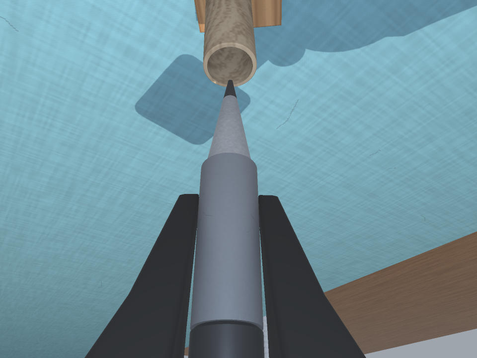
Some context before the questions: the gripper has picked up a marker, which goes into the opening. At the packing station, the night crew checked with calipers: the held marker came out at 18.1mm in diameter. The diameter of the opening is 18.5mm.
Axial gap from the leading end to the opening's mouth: 9.1 mm
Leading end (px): (230, 81)
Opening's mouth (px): (230, 66)
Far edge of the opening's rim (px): (230, 84)
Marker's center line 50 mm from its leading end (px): (228, 188)
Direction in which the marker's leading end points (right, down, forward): [0.00, -0.82, 0.58]
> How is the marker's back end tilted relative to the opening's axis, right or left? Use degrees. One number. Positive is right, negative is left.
-1
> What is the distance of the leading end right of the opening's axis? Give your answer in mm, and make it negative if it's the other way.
0.0
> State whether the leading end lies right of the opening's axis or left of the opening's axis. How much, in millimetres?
0.0 mm
